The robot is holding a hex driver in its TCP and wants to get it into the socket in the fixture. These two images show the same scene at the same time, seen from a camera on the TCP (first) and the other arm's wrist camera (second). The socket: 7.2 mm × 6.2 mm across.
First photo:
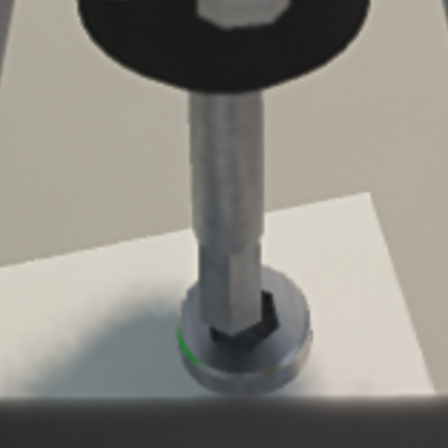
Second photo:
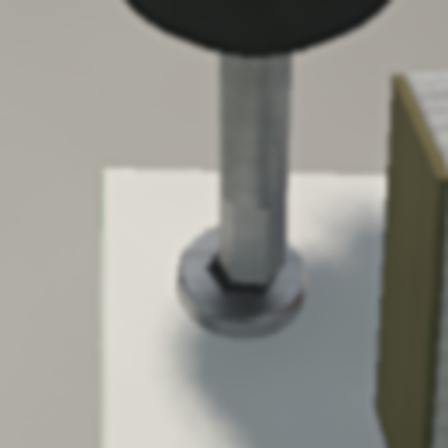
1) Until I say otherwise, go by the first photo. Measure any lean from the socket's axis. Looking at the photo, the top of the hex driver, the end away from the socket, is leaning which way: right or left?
right
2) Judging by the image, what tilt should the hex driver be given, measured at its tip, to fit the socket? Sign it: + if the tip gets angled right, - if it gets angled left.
4.8°
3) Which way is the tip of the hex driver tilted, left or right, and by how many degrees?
Left, 4.8 degrees
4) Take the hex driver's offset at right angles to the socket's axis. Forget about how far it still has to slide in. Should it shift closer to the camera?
No
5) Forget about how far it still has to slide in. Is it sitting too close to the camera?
Yes
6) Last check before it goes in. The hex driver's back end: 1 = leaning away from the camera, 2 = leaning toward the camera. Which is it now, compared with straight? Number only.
1
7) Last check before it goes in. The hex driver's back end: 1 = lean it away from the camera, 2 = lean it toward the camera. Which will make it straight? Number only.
2
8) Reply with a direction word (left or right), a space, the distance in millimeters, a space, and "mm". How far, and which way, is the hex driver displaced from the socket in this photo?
left 1.0 mm
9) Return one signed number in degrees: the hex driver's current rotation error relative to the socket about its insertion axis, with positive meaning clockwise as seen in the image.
9.6
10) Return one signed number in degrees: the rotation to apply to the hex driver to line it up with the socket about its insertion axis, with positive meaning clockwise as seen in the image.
-9.6
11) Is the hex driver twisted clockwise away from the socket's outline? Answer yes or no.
Yes
